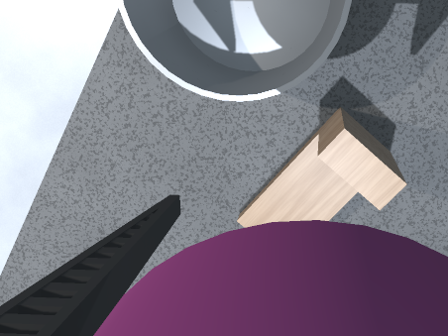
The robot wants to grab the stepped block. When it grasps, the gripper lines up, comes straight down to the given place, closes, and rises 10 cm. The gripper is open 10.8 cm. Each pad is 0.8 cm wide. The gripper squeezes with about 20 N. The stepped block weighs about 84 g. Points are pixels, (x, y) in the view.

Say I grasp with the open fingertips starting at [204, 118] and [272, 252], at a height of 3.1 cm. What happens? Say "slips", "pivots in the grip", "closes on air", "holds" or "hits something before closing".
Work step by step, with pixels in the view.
Way in: clear.
Between the pads: nothing. They close 1.8 cm short of it.
Answer: closes on air
